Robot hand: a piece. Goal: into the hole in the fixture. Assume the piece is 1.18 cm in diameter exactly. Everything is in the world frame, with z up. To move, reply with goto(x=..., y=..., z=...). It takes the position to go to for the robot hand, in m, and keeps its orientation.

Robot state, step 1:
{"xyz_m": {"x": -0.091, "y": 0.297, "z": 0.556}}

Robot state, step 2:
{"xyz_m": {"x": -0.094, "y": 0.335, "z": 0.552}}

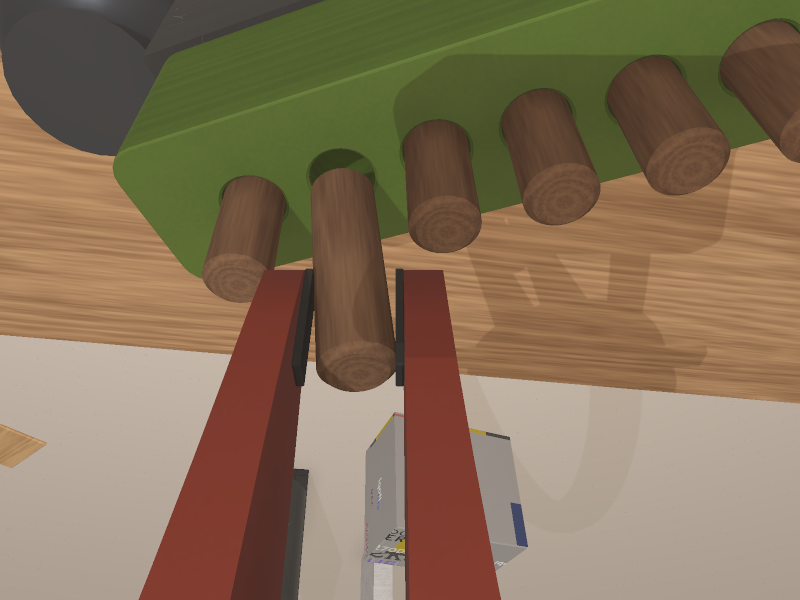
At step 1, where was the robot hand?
{"x": -0.091, "y": 0.297, "z": 0.556}
